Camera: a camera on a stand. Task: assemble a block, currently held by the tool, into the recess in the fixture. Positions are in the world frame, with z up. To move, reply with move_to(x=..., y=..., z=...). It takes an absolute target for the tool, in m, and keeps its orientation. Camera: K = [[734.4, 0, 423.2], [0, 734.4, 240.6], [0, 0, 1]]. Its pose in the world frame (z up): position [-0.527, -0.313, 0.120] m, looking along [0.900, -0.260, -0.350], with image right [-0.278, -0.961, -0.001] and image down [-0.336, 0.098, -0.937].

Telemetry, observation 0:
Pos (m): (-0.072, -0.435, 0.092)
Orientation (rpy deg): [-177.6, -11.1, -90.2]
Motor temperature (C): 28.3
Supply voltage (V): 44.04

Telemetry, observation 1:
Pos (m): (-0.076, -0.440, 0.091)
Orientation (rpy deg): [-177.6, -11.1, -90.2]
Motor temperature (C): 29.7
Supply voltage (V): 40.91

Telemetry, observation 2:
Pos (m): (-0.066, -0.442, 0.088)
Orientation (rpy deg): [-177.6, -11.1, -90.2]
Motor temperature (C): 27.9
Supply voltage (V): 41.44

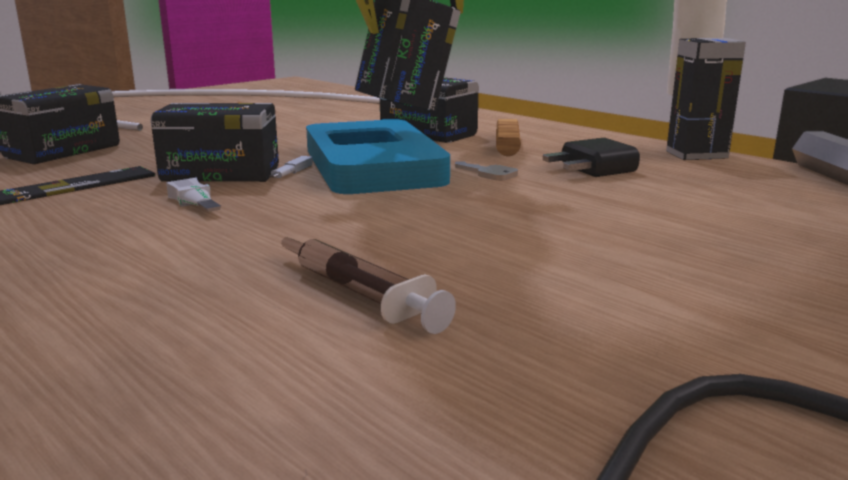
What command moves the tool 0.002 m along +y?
move_to(x=-0.066, y=-0.440, z=0.088)
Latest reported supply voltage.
41.44 V
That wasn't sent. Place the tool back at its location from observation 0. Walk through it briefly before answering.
Now at (-0.066, -0.442, 0.088)
Move by (-0.006, 0.007, 0.004)
x: -0.066 - 0.006 = -0.072
y: -0.442 + 0.007 = -0.435
z: 0.088 + 0.004 = 0.092
Answer: move_to(x=-0.072, y=-0.435, z=0.092)
